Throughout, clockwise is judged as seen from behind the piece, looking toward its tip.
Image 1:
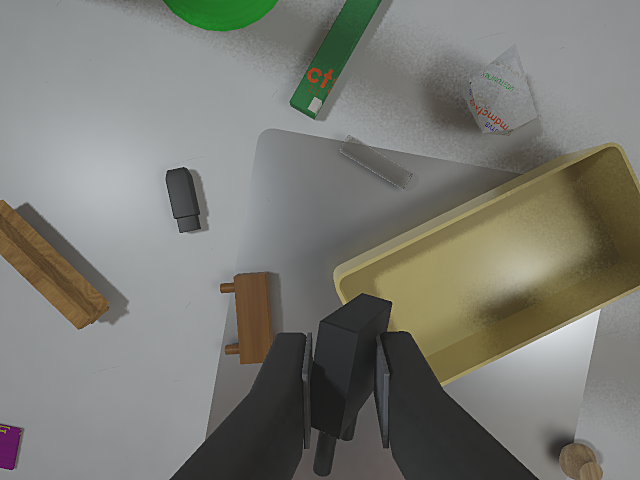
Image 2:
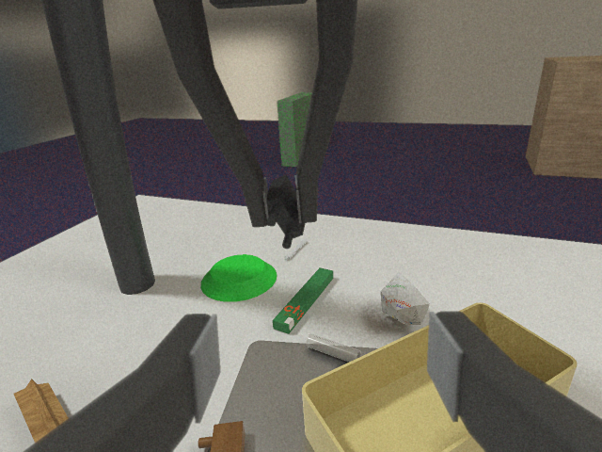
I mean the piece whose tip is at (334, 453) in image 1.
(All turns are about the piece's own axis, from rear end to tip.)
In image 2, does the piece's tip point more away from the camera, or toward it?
Toward

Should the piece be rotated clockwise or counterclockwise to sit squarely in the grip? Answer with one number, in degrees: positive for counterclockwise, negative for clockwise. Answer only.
24

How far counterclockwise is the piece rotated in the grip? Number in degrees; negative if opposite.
-24
